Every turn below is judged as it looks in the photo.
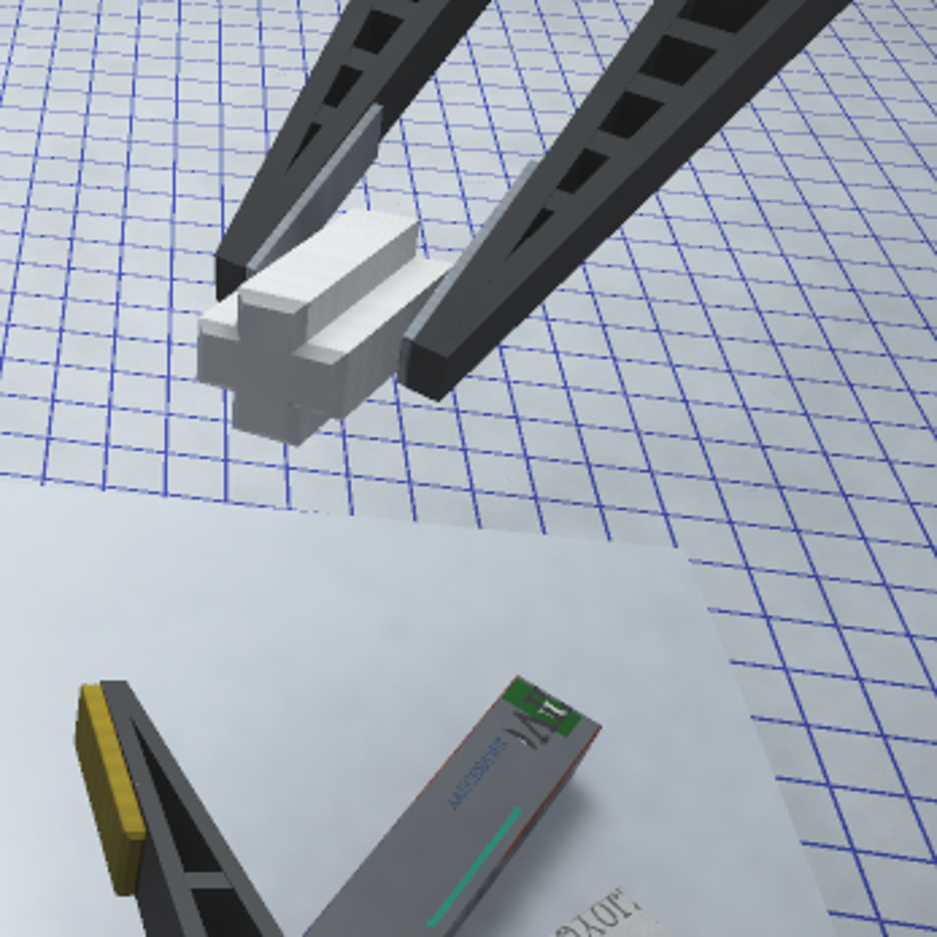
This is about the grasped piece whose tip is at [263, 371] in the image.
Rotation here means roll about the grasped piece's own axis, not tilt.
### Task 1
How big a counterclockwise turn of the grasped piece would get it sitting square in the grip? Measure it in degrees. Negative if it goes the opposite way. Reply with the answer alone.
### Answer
-13
